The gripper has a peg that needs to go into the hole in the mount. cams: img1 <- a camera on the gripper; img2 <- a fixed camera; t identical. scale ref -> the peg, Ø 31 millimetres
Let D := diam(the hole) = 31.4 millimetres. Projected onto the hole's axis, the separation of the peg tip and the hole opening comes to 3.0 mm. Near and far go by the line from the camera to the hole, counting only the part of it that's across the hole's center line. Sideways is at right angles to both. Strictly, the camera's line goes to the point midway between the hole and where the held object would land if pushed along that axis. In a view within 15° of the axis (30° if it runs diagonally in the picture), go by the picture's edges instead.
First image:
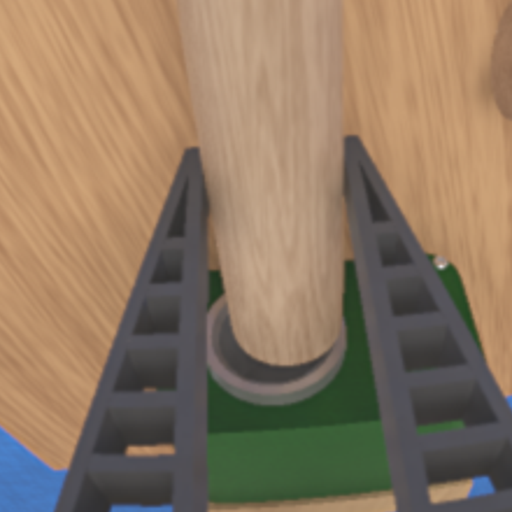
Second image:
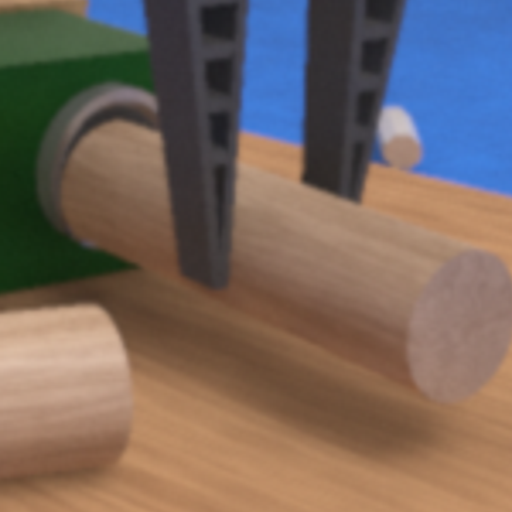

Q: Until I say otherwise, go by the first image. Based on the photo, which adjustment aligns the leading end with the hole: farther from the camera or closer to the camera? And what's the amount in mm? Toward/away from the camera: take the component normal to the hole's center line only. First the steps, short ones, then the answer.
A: The first image: leading end at (287, 319), hole at (273, 332)
The second image: leading end at (111, 183), hole at (117, 169)
Let g be the gap along the axis, d the offset away from the first image's camera, and s the offset to the right in the first image
s ≈ 4.2 mm
In the first image it looks 3.4 mm out along the axis: 0.56 g + 0.83 d - 0.02 s = 3.4
In the second image it looks 3.8 mm across the axis (down is positive): 0.91 d + 0.42 s = 3.8
Solving: g = 2.9 mm, d = 2.2 mm
So: closer, 2.2 mm

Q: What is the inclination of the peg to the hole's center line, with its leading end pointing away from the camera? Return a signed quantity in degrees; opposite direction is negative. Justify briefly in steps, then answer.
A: If it were straight, the peg would be seen about 35° from end-on
It's seen about 35° from end-on
Its back end leans 35 - 35 = 0°
So: 0
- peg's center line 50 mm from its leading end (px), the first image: (275, 193)
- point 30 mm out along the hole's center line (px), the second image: (195, 200)
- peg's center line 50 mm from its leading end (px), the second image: (248, 239)
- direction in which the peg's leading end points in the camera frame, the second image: [-0.52, -0.14, 0.84]
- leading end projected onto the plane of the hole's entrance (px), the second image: (103, 179)
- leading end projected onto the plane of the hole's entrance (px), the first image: (287, 324)

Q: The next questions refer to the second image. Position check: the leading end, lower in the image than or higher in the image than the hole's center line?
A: lower

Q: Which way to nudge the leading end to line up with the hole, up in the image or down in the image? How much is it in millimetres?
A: up, 3.8 mm
